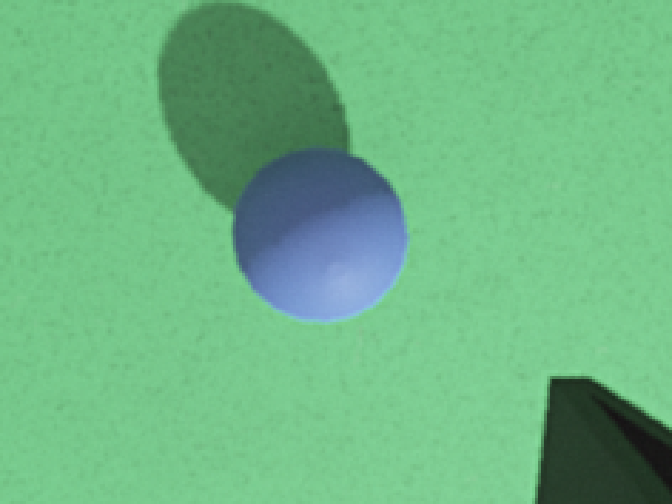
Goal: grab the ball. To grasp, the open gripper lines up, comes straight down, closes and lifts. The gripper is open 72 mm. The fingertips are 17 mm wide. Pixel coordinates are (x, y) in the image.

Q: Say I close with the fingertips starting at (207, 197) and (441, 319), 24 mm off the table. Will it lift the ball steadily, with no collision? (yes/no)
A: yes
